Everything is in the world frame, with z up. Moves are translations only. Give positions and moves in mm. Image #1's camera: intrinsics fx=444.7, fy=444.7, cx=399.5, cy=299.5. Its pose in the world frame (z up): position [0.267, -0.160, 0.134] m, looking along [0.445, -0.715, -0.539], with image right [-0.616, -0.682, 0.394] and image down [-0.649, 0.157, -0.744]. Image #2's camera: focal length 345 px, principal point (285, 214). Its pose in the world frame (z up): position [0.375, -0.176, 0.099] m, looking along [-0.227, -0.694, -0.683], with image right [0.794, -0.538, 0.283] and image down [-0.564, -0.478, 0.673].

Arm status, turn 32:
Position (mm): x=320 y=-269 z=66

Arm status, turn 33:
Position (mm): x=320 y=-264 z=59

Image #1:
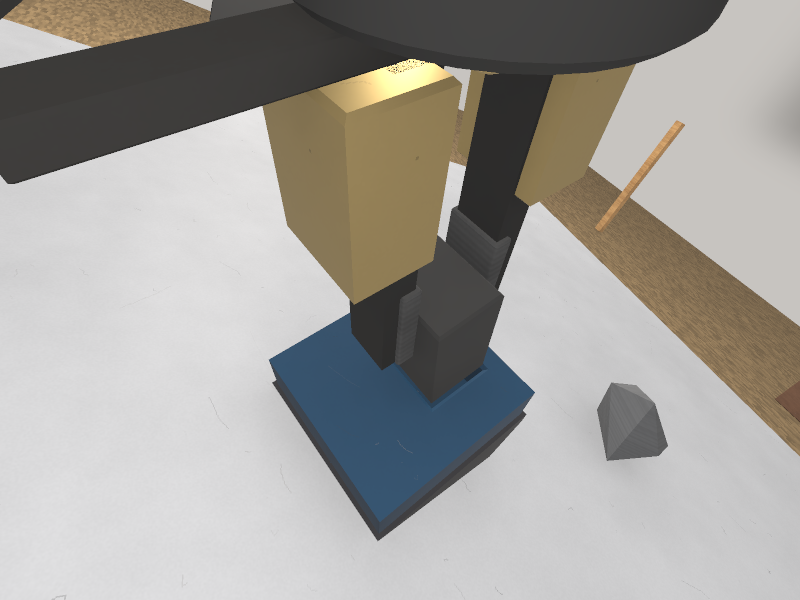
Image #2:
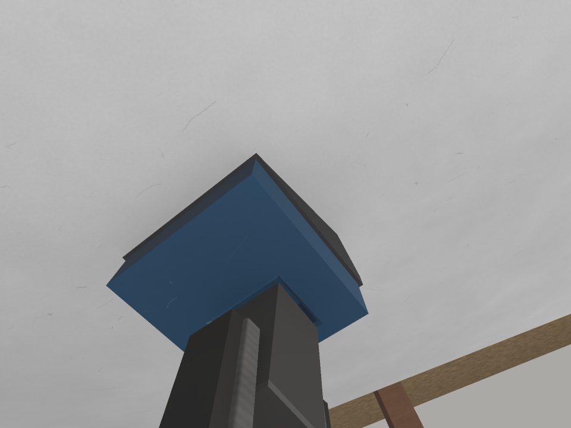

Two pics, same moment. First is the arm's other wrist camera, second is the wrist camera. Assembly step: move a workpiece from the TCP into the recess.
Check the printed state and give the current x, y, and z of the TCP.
x=320 y=-264 z=59
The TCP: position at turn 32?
x=320 y=-269 z=66
